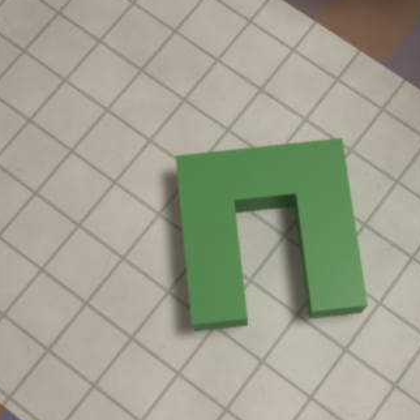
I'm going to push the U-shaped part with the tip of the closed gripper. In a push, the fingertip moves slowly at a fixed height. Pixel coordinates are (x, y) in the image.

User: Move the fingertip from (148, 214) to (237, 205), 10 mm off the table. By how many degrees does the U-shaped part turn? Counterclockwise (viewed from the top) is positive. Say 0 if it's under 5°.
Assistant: -17
